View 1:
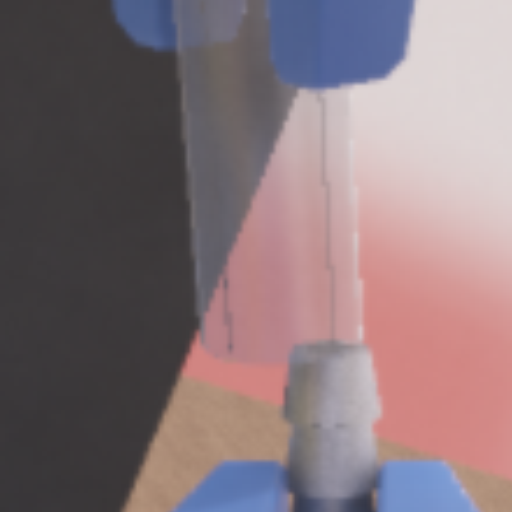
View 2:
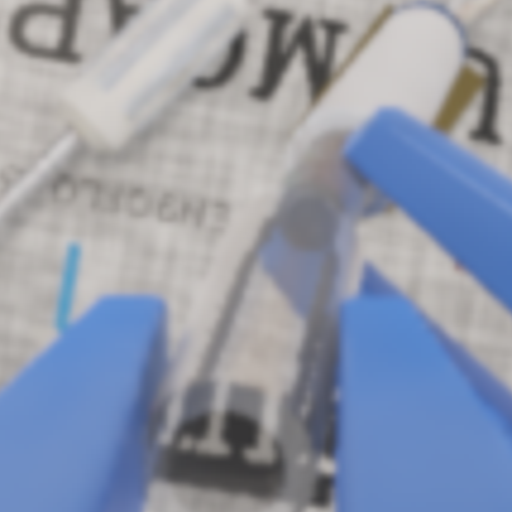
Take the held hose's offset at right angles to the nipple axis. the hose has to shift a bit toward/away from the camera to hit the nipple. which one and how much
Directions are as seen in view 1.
away, 1.1 mm
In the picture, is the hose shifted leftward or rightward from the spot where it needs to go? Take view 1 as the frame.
It's shifted leftward.
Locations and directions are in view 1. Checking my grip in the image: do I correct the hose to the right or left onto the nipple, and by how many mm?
Right, 4.2 mm
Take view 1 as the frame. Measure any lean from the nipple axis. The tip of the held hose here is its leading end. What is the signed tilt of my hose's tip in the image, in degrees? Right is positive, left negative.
2.0°
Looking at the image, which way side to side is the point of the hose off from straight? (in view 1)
Right
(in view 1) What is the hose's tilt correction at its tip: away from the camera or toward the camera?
The tip needs 5.0° toward the camera.
